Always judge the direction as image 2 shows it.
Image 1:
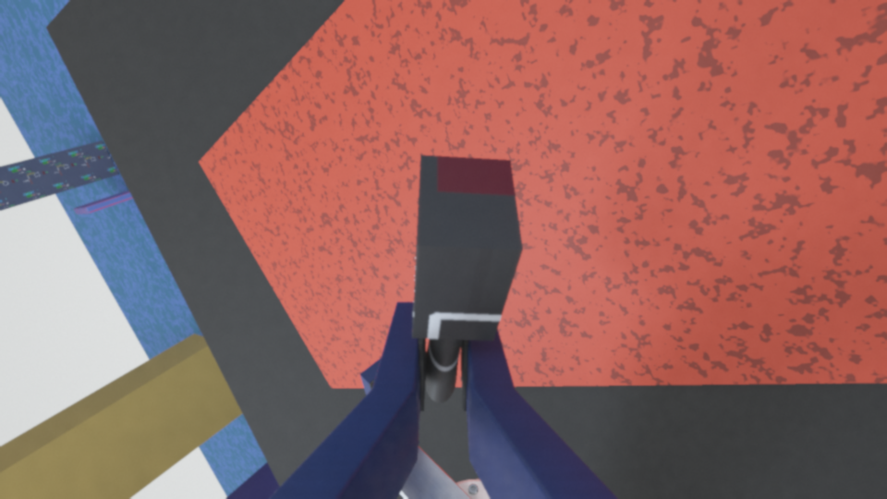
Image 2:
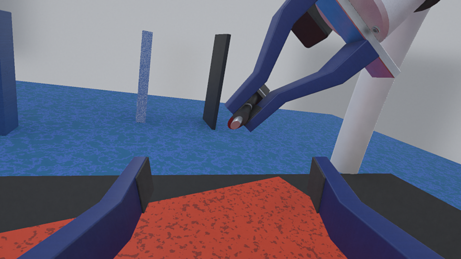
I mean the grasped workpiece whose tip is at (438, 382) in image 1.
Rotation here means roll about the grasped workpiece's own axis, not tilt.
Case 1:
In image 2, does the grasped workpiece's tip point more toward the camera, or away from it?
toward
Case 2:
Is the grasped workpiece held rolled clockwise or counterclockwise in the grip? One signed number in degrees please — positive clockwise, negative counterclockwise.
0
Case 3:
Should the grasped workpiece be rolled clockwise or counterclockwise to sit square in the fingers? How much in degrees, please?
0°
